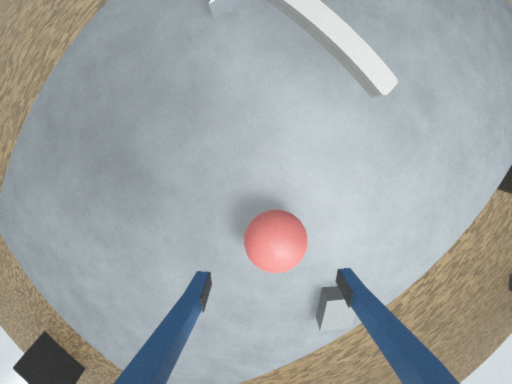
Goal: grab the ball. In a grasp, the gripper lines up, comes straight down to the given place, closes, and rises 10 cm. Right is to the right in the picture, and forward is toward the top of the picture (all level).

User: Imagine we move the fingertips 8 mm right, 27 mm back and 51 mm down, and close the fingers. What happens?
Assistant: It slips out as the fingers close.

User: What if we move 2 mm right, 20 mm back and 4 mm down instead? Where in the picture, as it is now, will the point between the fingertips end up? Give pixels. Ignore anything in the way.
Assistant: (276, 299)

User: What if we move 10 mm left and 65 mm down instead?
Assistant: (257, 235)
